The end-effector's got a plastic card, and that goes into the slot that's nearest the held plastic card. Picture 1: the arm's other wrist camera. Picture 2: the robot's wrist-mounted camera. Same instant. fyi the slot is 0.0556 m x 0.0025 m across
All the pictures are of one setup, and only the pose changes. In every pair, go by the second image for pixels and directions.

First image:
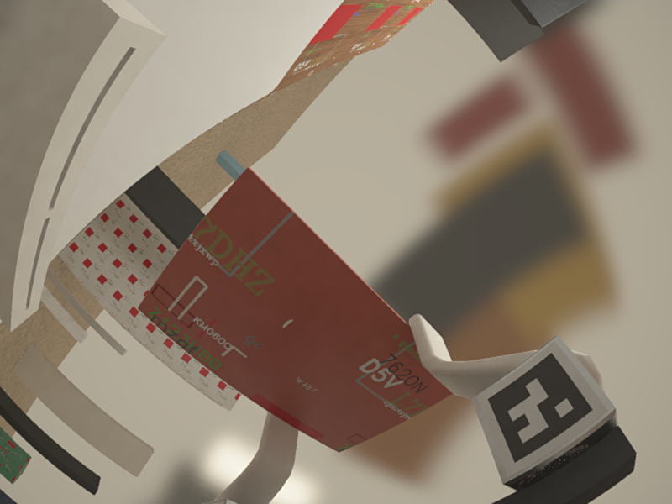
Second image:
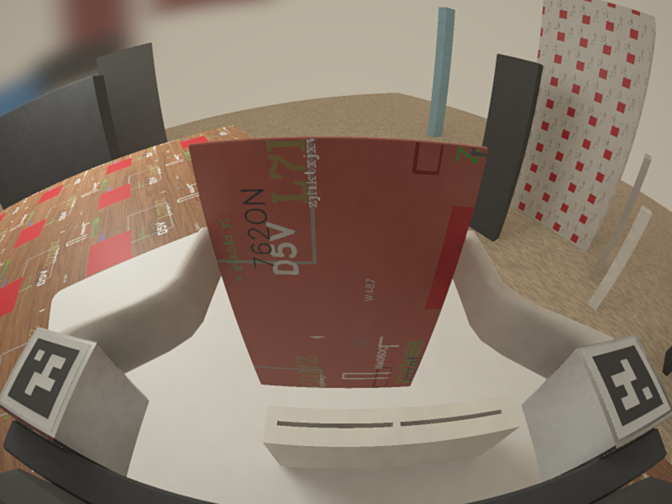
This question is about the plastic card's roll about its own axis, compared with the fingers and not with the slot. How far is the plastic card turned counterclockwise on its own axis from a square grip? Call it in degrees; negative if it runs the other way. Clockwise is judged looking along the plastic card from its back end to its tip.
0.0
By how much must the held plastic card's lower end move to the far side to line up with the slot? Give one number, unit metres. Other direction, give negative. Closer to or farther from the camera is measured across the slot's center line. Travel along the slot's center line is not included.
0.000
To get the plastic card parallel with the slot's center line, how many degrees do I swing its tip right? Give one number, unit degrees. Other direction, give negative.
0.0
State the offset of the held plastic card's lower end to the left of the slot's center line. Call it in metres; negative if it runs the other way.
0.000
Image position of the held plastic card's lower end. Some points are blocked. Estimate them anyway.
(335, 387)
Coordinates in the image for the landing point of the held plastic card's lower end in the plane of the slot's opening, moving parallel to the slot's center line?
(335, 425)
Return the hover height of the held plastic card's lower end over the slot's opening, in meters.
0.043

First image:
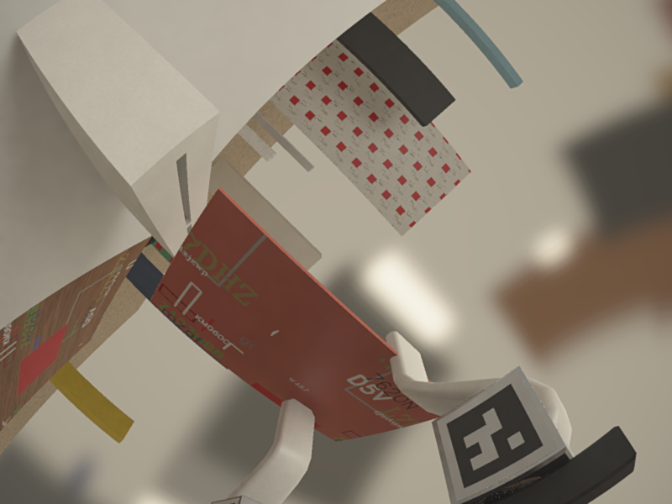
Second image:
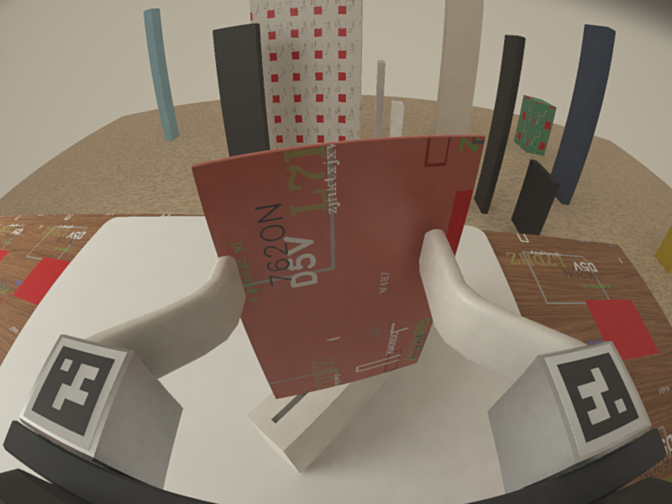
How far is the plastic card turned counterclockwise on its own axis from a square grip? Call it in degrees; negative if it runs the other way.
16.0
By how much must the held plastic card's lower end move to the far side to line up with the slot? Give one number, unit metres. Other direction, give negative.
0.008
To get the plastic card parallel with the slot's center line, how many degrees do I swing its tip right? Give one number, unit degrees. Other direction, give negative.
-0.5
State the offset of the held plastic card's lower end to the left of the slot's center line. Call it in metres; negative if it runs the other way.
-0.010
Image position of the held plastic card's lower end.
(349, 381)
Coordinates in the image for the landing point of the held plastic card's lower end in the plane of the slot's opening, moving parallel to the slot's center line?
(348, 391)
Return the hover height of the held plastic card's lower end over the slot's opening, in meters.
0.008
